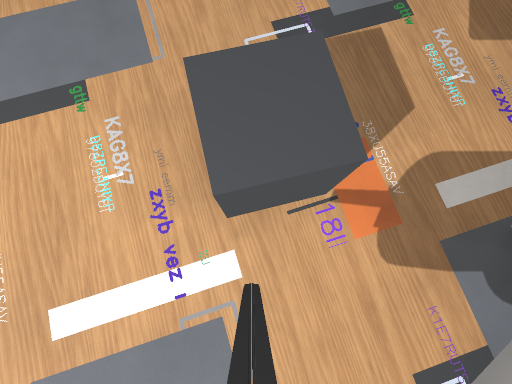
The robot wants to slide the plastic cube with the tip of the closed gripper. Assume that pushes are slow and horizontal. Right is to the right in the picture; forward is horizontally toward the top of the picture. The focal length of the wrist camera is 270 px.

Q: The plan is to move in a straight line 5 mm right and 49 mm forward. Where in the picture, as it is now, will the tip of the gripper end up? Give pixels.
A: (264, 165)

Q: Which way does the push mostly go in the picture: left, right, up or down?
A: up

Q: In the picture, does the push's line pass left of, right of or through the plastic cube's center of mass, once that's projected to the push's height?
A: Through it

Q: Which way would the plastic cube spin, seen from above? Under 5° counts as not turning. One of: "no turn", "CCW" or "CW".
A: no turn
